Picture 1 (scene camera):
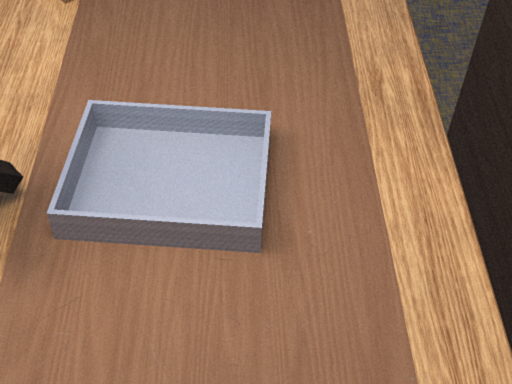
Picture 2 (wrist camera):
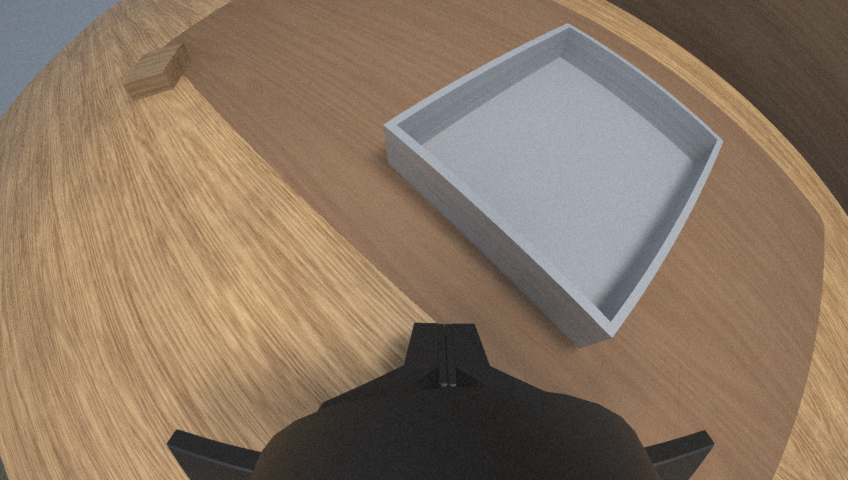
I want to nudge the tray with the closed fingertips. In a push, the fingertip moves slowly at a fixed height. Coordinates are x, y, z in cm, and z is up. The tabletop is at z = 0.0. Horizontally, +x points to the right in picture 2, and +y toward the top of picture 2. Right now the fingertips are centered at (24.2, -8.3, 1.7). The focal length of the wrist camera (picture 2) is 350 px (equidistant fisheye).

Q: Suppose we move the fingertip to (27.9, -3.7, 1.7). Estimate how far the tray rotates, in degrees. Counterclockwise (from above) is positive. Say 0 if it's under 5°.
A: 0
